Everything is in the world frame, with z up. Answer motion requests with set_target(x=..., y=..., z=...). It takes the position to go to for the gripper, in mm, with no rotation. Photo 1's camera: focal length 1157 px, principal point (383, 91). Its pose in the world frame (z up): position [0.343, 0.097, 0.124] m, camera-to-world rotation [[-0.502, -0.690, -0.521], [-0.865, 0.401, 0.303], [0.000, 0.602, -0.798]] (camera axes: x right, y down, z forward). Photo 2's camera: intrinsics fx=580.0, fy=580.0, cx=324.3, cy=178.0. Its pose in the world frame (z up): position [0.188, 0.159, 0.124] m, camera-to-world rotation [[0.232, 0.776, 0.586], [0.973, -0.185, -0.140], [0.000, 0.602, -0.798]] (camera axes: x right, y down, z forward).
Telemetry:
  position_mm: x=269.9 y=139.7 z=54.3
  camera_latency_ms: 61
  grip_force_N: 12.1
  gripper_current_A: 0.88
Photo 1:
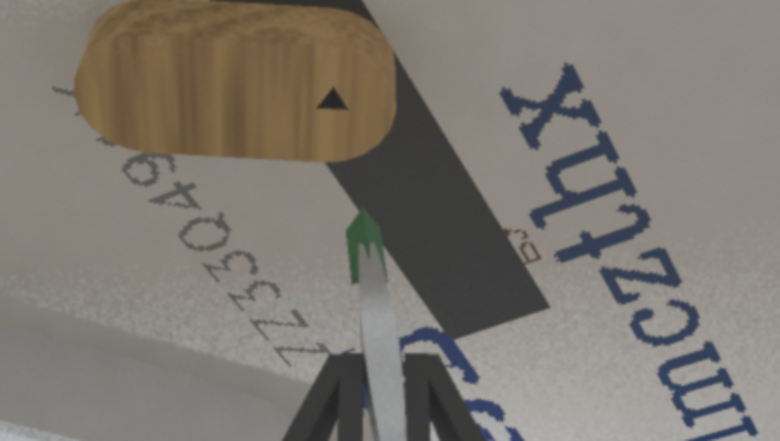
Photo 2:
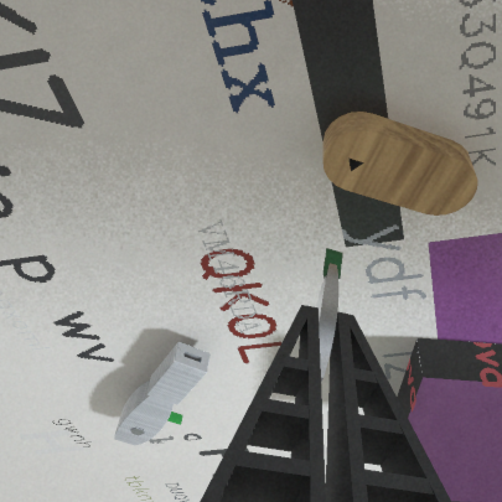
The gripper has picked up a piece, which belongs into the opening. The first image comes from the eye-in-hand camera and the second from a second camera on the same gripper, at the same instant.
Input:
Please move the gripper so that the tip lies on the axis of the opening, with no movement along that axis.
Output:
set_target(x=267.6, y=145.9, z=54.3)

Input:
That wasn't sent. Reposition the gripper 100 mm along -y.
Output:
set_target(x=269.9, y=39.7, z=54.3)
